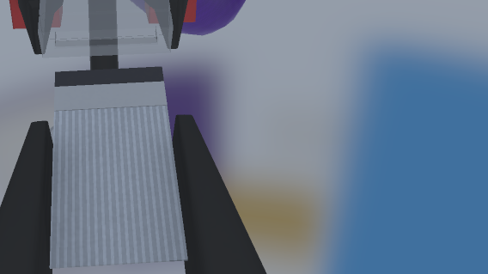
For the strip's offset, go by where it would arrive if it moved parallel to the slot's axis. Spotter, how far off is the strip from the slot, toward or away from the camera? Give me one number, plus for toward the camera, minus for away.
+4.2 mm
